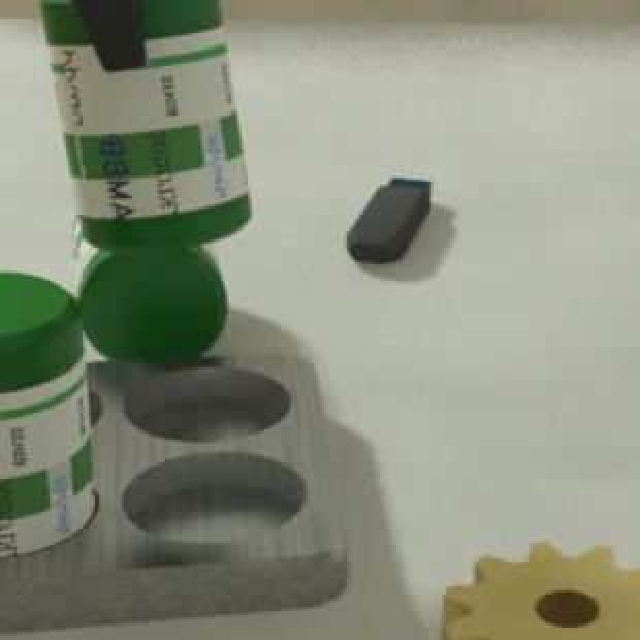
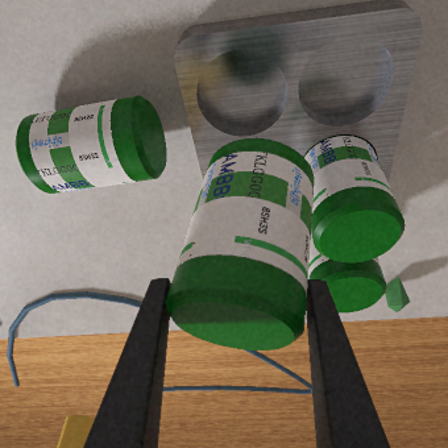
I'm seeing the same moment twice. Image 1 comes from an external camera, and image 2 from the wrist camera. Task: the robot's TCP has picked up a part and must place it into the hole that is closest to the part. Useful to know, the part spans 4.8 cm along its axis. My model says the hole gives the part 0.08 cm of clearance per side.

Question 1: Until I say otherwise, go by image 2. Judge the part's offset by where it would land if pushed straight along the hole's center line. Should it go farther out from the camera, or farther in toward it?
Farther in toward the camera, 6 mm.

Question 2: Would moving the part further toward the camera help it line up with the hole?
Yes

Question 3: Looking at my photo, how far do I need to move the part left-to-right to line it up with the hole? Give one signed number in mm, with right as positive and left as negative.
-5 mm

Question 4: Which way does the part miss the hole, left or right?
right

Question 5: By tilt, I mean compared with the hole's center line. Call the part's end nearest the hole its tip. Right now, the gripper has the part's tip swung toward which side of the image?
Right

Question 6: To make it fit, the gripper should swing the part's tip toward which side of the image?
Left

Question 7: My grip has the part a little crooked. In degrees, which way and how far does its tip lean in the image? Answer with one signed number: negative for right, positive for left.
-9.9°

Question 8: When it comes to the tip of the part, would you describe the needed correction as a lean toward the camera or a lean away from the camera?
Away

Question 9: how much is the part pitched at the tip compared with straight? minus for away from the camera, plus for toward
+7.6°

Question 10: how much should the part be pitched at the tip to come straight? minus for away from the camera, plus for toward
-7.6°
